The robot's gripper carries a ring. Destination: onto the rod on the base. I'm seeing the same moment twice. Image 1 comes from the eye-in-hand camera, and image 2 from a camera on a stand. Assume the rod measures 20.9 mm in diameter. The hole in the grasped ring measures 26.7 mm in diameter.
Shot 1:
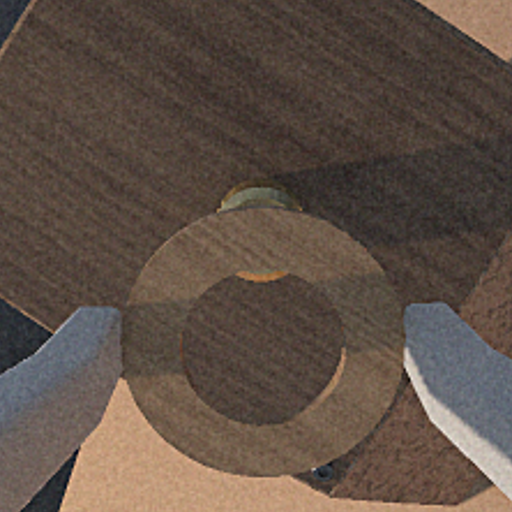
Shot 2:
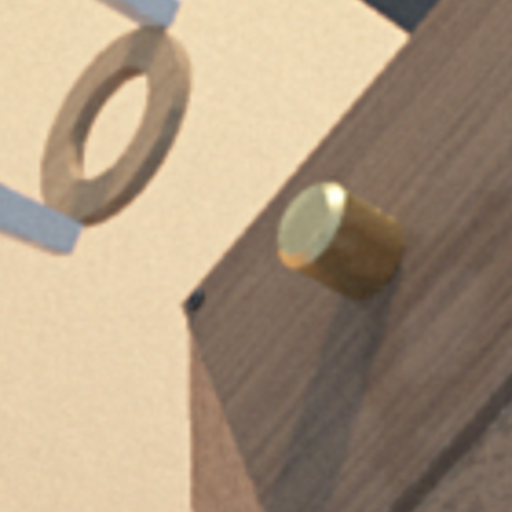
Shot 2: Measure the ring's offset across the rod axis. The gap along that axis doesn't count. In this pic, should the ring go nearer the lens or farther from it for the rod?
Nearer
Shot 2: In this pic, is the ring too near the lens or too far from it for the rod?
Too far
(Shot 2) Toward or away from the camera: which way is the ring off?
Away from the camera
